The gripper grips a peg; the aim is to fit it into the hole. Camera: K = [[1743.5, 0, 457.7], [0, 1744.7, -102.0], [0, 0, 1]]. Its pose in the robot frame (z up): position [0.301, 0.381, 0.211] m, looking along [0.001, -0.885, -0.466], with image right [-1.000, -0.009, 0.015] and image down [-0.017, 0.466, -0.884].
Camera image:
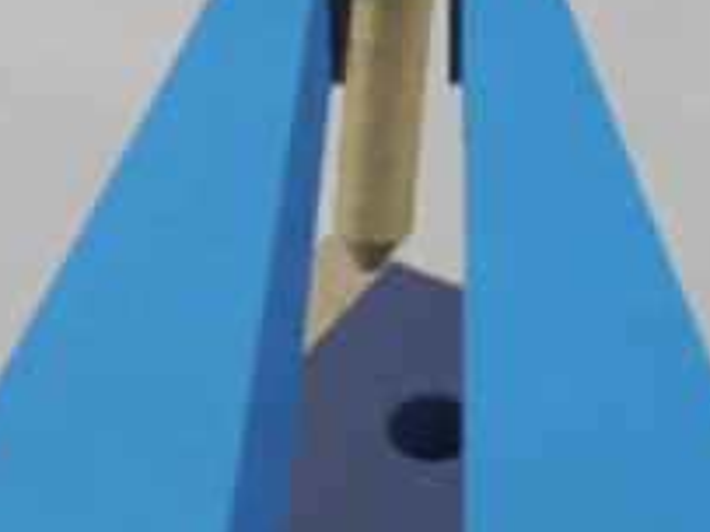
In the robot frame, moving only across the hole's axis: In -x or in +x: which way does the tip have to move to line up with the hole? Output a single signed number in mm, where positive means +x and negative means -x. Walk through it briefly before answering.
Move right ≈ 6.4 mm, along [-1.00, -0.04, 0.00]
Move away from the camera ≈ 1.6 mm, along [0.04, -1.00, 0.00]
x: 6.4 × -1.0 + 1.6 × 0.04 = -6.3 mm
Answer: -6.3
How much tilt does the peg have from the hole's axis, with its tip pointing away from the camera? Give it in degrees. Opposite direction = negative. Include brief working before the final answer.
If it were straight, the peg would be seen about 50° from end-on
It's seen about 65° from end-on
Its tail end leans 65 - 50 = 15° away from the camera, so its tip points toward the camera
Answer: -15
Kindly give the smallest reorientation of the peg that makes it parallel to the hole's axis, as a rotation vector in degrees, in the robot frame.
[-15, 4, 0]
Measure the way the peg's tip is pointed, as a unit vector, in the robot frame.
[0.08, 0.25, -0.97]
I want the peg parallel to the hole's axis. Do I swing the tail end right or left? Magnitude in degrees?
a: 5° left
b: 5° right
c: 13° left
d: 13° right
a
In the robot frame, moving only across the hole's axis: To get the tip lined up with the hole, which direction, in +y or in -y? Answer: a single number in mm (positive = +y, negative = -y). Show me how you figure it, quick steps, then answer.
Move right ≈ 6.4 mm, along [-1.00, -0.04, 0.00]
Move away from the camera ≈ 1.6 mm, along [0.04, -1.00, 0.00]
y: 6.4 × -0.04 + 1.6 × -1.0 = -1.9 mm
Answer: -1.9
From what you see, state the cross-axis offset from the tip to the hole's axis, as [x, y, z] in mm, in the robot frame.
[-6.4, -1.9, 0.0]
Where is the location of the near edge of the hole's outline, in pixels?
(433, 458)
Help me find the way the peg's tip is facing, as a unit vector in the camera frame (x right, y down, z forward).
[-0.09, 0.97, 0.23]
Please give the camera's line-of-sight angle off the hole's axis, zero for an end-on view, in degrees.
45°
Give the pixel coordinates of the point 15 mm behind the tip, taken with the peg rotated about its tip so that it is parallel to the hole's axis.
(367, 144)
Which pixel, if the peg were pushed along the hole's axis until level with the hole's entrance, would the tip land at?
(370, 437)
